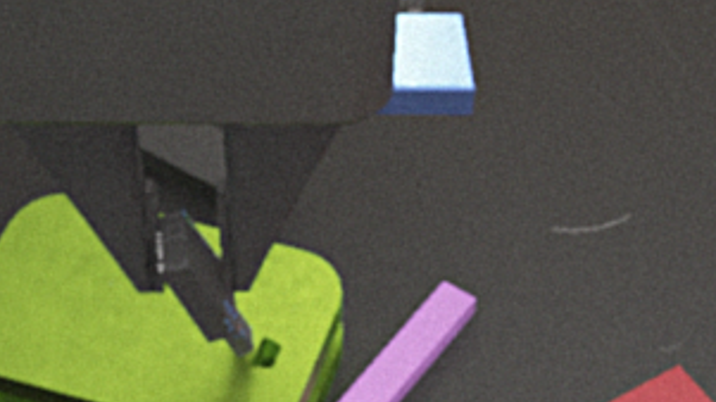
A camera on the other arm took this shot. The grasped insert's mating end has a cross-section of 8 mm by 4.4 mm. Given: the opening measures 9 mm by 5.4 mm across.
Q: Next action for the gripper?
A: Swing the grasped insert's upper end 16° to the right and 7° away from the viewer, pivoting on its tip. Twist it 24° clockwise, as seen from its upper end. Shift the grasped insert 4.6 mm to the right and 2.4 mm toward the viewer. Then guide it straight in.
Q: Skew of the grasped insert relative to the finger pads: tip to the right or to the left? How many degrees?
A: 18° right
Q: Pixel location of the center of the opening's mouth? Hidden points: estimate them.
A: (267, 354)
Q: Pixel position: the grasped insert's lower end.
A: (244, 341)
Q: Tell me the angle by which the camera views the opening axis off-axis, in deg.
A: 37
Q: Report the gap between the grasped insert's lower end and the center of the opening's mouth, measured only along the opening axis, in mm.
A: 2.6
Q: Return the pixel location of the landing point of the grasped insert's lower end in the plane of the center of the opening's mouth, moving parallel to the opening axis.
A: (245, 348)
